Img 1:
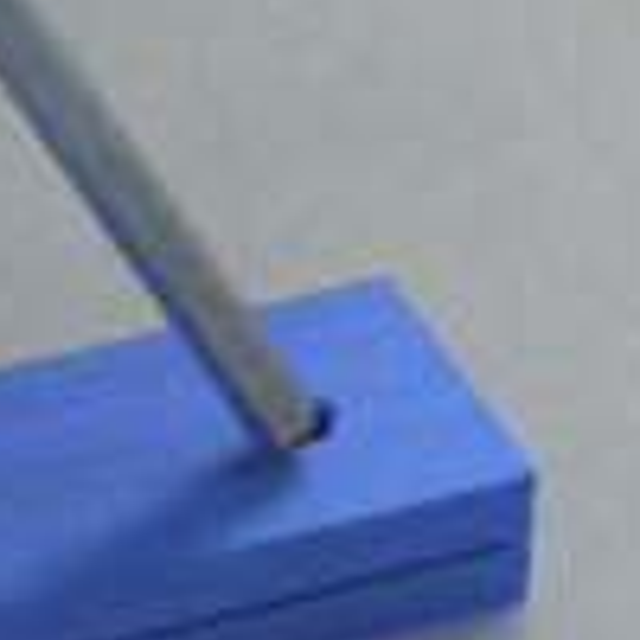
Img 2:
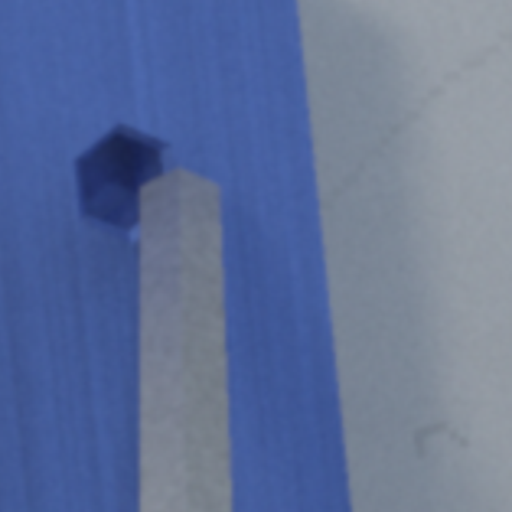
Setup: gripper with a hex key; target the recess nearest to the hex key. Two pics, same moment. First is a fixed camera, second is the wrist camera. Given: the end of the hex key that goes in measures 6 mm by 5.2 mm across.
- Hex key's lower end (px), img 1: [290, 430]
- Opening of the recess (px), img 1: [293, 418]
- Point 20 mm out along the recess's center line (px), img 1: [299, 219]
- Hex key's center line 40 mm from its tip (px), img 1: [17, 42]
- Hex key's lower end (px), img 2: [180, 202]
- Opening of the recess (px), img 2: [126, 182]
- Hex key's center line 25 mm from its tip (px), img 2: [184, 446]
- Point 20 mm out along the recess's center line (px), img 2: [240, 213]
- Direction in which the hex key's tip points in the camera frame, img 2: [-0.05, -0.44, 0.89]
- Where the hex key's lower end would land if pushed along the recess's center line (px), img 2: [171, 199]
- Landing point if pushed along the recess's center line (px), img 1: [289, 445]
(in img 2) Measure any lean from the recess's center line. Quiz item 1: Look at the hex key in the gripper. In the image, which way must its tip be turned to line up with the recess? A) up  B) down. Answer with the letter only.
B
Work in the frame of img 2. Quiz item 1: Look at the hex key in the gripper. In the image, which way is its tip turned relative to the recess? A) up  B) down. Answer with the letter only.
A
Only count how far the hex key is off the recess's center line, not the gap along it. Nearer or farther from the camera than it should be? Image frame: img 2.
farther
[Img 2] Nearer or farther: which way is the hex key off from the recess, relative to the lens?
Farther
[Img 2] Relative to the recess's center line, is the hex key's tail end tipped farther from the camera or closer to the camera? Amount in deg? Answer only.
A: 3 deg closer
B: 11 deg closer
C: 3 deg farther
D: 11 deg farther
B
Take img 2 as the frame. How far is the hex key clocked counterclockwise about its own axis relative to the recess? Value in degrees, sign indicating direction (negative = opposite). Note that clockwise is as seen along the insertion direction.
0
